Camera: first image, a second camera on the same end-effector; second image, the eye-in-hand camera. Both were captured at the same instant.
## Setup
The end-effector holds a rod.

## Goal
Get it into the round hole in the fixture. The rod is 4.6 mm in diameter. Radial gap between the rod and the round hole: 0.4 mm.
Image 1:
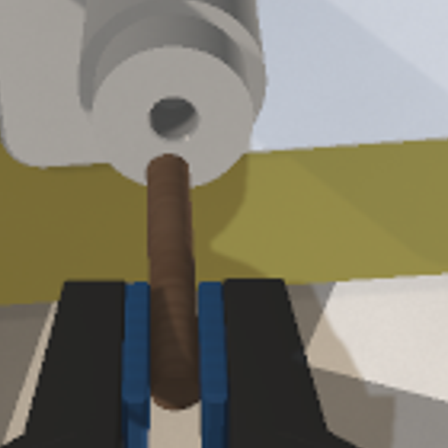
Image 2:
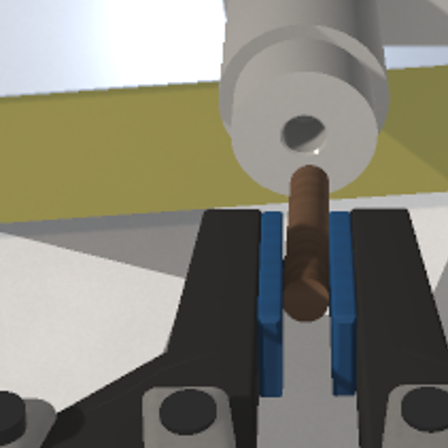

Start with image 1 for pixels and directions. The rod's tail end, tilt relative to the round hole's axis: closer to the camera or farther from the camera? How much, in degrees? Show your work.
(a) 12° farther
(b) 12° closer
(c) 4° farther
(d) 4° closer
Tip at (167, 170)
20 mm back along its center line: (173, 316)
If it were straight, that would be at (168, 282)
The difference has a component of 36.7 px farther from the camera
At about 8.92 px/mm, that's 36.7 / 8.92 = 4.1 mm
Its tail end leans asin(4.1 / 20) = 12° that way, so its tip points closer to the camera
Answer: a
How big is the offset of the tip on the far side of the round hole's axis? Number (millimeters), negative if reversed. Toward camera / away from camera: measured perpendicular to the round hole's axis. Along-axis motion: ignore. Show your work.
Image 1: tip at (167, 170), round hole at (172, 119)
Image 2: tip at (309, 183), round hole at (304, 135)
Let g be the gap along the axis, d the offset away from image 1's camera, and s the offset to the right in image 1
s ≈ -0.6 mm
In image 1 it looks 5.3 mm out along the axis: 0.49 g + 0.87 d = 5.3
In image 2 it looks 5.5 mm out along the axis: 0.53 g - 0.85 d = 5.5
Solving: g = 10.6 mm, d = 0.1 mm
Answer: 0.1
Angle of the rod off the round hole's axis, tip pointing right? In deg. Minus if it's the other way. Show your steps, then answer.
Tip at (167, 170)
20 mm back along its center line: (173, 316)
If it were straight, that would be at (168, 282)
The difference has a component of 4.6 px right
At about 10.7 px/mm, that's 4.6 / 10.7 = 0.4 mm
Its tail end leans asin(0.4 / 20) = 1° that way, so its tip points left
Answer: -1
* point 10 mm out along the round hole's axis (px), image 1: (173, 165)
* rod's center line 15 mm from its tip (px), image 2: (307, 238)
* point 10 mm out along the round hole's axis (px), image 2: (304, 181)
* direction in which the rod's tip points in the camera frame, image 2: [0.00, -0.18, 0.98]
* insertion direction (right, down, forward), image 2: [-0.02, -0.38, 0.93]
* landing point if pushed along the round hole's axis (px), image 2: (309, 134)
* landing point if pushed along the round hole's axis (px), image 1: (167, 120)
